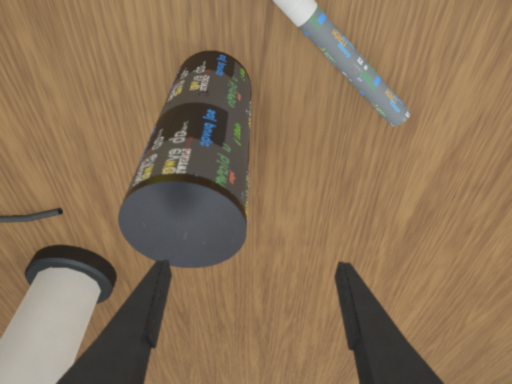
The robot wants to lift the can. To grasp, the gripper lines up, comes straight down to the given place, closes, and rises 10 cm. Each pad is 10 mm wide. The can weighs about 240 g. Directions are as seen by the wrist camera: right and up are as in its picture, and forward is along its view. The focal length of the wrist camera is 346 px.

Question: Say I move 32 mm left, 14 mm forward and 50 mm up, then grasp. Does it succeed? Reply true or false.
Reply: false
